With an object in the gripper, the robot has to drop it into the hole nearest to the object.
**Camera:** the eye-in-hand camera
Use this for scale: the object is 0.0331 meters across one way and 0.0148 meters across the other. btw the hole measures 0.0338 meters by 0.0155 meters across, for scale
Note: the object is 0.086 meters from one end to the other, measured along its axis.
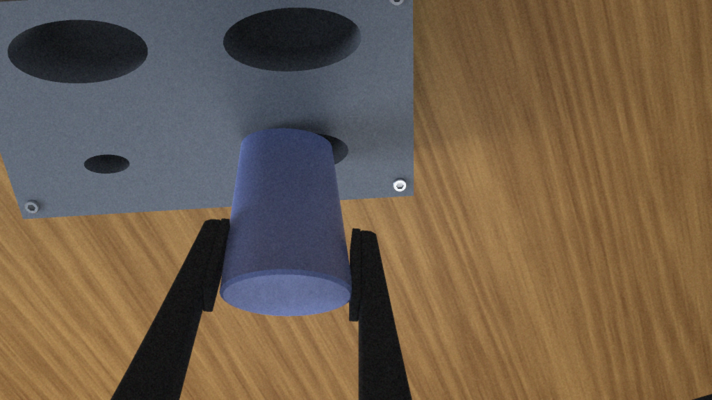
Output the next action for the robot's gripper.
Swing the object's rear end 3.7° to the left, pivoting on its leading end. Twist it 8.2° anticlockwise, as seen from its rear end. Shift the object 6.2 mm to the right and 2.9 mm further from the camera. Then guide it straight in.
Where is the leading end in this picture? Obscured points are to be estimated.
(287, 145)
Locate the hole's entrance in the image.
(303, 152)
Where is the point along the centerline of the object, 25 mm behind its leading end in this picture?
(287, 178)
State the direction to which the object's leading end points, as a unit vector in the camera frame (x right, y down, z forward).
[-0.10, -0.50, 0.86]
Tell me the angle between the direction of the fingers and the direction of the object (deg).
7.9
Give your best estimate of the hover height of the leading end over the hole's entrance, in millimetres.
2.5
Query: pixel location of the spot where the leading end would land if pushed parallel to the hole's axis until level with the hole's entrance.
(287, 143)
